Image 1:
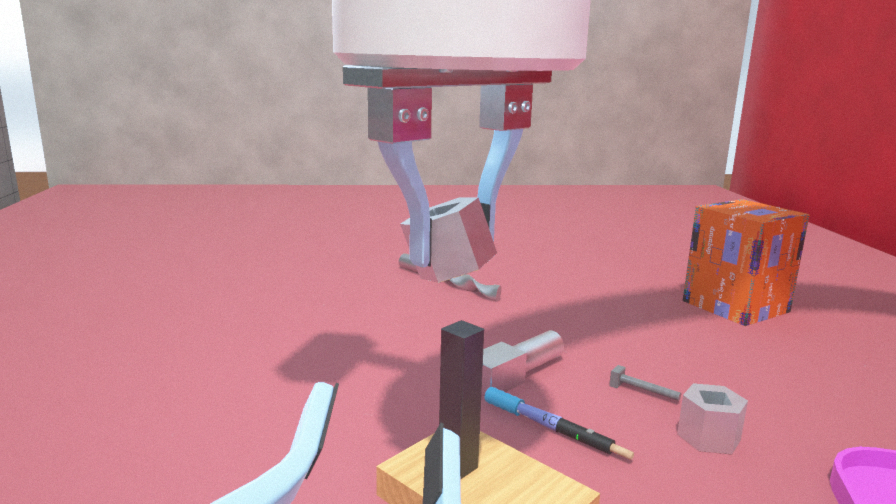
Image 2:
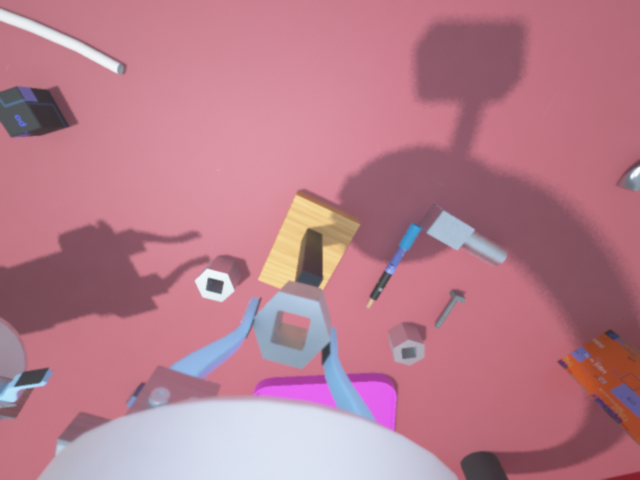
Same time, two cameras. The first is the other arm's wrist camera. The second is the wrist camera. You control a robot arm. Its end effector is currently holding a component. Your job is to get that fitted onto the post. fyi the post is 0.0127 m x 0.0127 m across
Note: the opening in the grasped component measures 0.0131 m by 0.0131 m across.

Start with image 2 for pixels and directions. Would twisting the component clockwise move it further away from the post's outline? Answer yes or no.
No
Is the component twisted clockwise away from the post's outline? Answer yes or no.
No
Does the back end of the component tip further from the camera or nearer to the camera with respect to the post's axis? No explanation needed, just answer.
nearer
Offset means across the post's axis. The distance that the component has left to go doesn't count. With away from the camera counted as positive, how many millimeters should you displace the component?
1.1 mm
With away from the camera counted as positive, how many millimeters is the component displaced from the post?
-1.1 mm
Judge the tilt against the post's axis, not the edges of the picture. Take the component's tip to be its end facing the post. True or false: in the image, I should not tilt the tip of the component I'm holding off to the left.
False
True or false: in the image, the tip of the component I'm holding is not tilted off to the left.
True
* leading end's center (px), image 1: (458, 266)
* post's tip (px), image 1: (462, 328)
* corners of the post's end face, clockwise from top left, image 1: (440, 328), (461, 319), (485, 329), (464, 338)
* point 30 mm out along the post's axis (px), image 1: (465, 256)
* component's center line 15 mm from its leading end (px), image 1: (445, 229)
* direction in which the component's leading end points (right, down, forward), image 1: [0.33, 0.91, 0.24]
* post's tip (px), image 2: (308, 283)
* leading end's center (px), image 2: (298, 312)
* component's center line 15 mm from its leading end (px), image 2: (293, 323)
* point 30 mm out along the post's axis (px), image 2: (305, 319)
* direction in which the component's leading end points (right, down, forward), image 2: [0.06, -0.07, 1.00]
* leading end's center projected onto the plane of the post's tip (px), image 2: (302, 281)
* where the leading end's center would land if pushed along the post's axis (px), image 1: (456, 331)
